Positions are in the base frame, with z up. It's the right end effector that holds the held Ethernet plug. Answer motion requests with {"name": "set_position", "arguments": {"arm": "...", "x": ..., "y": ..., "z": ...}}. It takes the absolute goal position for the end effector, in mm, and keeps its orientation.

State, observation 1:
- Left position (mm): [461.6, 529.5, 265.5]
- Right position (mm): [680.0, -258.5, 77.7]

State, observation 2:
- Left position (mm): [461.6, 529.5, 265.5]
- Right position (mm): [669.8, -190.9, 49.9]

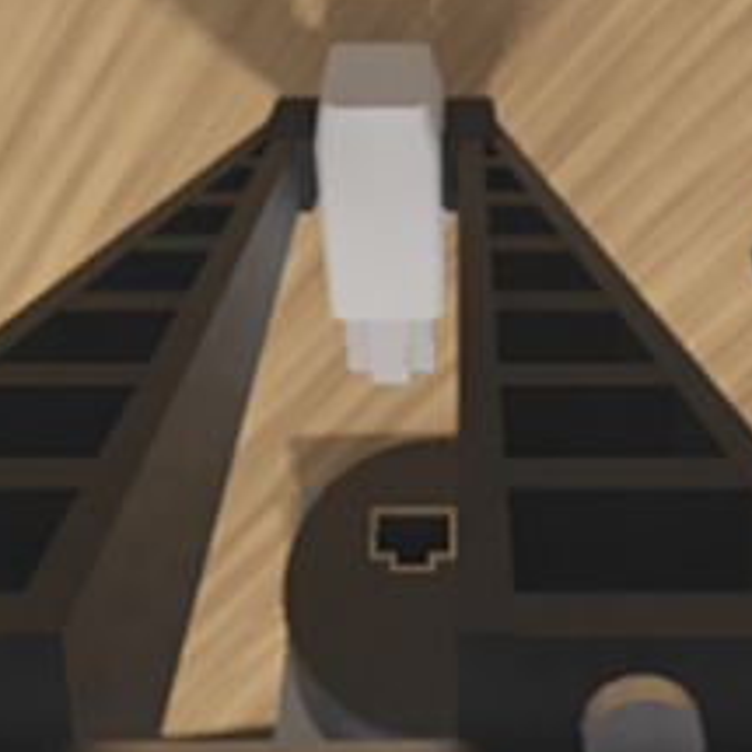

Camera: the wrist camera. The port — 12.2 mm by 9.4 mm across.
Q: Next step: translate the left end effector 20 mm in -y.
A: {"name": "set_position", "arguments": {"arm": "left", "x": 461.6, "y": 509.5, "z": 265.5}}
